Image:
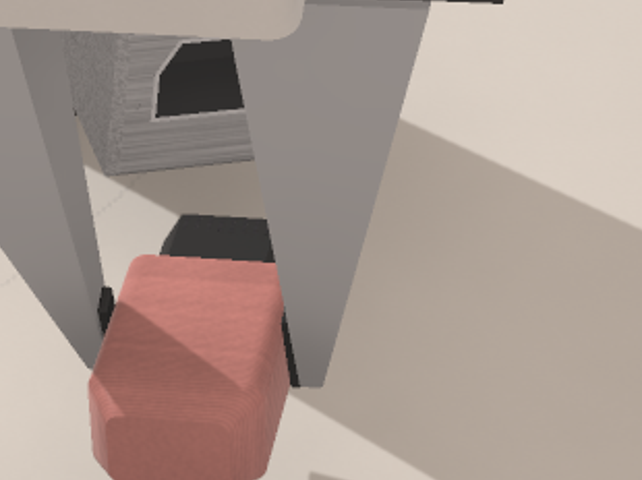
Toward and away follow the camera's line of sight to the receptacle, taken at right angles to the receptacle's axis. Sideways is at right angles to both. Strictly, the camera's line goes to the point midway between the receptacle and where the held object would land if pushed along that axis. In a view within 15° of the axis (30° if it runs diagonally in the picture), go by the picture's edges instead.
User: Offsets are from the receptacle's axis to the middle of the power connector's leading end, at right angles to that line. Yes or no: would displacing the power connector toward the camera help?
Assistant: Yes
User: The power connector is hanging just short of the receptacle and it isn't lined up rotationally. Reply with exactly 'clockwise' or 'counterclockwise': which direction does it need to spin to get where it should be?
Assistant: clockwise
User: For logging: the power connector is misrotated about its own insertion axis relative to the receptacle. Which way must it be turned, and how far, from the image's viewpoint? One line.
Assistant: clockwise 7.4 degrees
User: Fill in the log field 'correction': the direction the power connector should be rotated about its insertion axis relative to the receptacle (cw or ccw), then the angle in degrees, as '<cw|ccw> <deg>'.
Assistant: cw 7.4
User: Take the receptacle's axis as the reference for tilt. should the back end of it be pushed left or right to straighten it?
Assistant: right
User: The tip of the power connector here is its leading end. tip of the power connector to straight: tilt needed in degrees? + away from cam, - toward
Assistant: -14.7°
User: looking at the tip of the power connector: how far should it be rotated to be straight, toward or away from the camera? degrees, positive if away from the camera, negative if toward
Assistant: -14.7°
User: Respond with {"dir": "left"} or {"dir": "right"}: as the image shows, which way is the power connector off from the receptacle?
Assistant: {"dir": "left"}
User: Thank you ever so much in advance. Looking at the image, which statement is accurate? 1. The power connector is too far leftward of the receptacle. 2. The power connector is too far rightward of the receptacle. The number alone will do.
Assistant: 1
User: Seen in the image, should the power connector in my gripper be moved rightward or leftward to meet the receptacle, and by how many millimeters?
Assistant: Rightward, 9.9 mm
